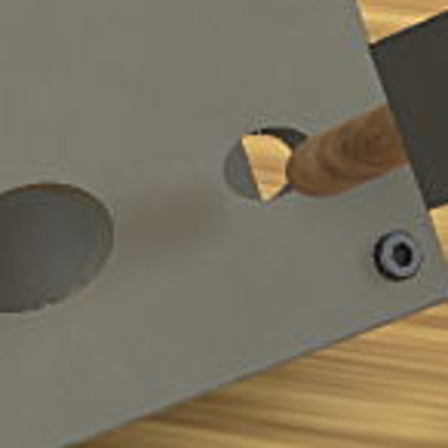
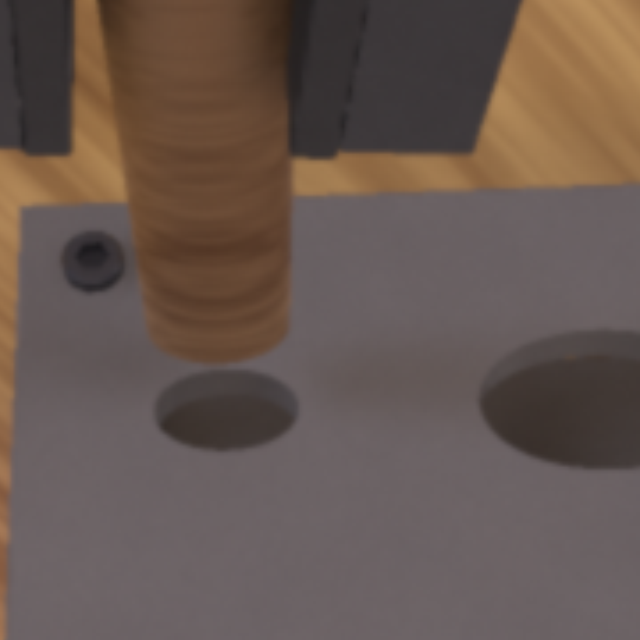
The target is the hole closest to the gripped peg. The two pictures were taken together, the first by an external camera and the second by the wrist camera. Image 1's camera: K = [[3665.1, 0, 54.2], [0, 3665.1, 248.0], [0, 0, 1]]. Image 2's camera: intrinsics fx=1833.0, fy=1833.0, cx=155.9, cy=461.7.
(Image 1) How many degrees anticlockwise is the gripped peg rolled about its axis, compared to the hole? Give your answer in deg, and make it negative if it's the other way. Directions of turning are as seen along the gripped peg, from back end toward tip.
0
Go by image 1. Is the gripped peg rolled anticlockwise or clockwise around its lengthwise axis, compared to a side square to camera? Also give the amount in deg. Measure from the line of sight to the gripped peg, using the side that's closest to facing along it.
Clockwise, 4 degrees
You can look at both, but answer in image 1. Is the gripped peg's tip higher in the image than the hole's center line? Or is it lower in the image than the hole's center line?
Lower
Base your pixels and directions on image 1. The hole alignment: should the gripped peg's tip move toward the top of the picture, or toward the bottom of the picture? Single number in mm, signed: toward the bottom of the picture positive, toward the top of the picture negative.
-1.7
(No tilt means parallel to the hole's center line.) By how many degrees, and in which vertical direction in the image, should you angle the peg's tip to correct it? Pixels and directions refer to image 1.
4° up
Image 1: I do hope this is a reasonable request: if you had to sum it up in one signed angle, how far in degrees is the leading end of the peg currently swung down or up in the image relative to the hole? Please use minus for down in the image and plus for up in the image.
-4°
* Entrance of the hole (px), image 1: (269, 163)
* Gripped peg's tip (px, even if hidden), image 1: (326, 165)
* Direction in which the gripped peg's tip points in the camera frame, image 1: [-0.43, 0.20, 0.88]
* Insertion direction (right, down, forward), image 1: [-0.45, 0.15, 0.88]
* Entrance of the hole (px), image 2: (226, 409)
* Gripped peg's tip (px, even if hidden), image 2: (218, 327)
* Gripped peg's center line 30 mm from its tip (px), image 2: (201, 67)
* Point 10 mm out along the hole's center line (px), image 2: (221, 339)
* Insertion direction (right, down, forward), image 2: [0.07, 0.42, 0.91]
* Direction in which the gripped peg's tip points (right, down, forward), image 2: [0.06, 0.36, 0.93]
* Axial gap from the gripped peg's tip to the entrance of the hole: 8.4 mm
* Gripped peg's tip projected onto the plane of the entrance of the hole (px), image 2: (222, 386)
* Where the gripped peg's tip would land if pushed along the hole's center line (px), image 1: (278, 181)
